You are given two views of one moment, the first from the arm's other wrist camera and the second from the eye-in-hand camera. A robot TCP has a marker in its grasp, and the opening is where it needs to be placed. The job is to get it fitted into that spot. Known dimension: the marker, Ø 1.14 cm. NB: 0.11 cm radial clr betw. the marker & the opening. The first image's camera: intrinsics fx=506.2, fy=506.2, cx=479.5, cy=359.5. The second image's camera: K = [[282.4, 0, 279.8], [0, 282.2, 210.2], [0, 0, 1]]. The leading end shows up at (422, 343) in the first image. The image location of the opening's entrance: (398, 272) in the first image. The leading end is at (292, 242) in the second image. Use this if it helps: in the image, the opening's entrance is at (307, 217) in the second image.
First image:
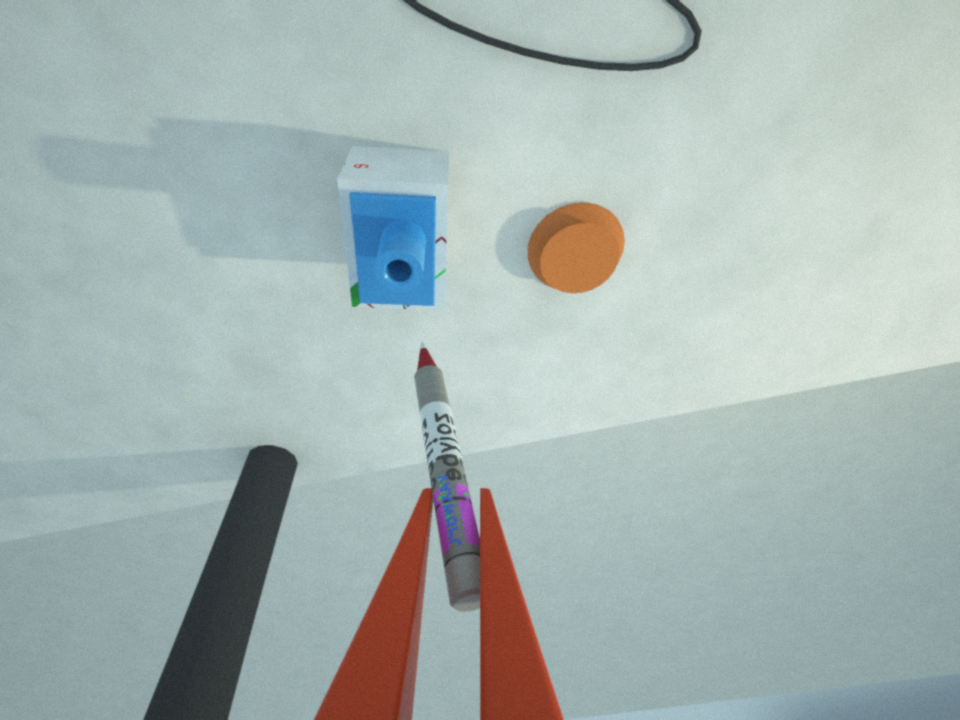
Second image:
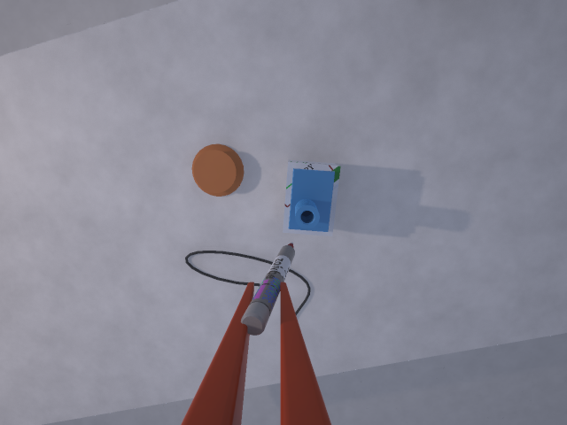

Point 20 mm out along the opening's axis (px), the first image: (395, 293)
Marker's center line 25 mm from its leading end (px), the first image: (429, 382)
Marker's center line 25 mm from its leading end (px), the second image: (286, 254)
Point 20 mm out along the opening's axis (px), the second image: (308, 222)
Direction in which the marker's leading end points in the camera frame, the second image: [0.20, -0.22, 0.95]
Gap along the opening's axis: 66.4 mm
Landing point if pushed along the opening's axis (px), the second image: (292, 221)
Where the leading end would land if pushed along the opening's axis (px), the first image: (428, 263)
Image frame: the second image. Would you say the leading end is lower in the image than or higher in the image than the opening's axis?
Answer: Lower
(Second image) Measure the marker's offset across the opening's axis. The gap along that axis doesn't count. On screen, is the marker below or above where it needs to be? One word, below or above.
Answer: below
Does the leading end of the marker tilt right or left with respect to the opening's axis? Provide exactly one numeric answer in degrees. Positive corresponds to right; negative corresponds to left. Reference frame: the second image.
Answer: 9
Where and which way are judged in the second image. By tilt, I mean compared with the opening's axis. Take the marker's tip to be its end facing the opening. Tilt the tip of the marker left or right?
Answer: Left
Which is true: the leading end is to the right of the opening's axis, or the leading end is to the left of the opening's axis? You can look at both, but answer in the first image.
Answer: Right
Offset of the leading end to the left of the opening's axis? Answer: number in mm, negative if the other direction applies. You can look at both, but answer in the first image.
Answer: -14.7
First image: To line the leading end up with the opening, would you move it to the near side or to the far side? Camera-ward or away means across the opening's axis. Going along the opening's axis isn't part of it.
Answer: Far side
